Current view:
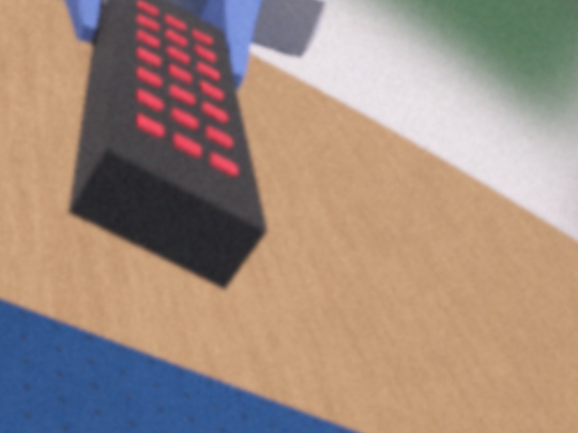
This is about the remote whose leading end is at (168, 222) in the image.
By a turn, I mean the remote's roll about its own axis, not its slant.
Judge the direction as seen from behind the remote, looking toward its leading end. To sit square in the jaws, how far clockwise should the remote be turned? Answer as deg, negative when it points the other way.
11

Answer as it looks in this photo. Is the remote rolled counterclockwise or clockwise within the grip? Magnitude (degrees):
clockwise, 11 deg

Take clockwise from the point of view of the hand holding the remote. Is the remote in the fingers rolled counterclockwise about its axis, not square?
yes

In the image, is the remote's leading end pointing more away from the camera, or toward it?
toward

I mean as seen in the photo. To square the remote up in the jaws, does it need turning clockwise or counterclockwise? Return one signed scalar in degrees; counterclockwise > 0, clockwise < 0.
11
